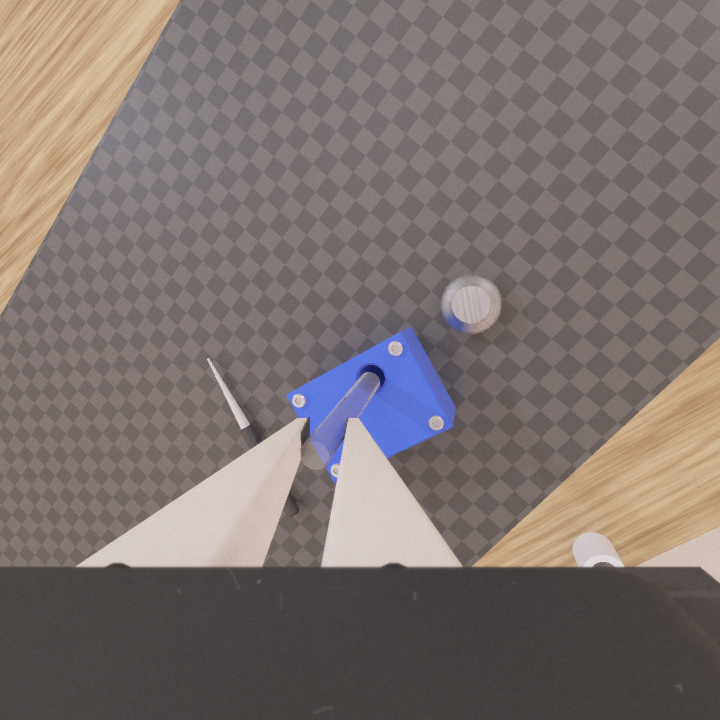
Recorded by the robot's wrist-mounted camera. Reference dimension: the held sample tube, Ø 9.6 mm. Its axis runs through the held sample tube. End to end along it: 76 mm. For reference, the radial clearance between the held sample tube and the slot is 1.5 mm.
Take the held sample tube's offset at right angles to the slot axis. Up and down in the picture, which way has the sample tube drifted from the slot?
Down
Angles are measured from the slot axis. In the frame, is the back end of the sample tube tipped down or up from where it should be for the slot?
down
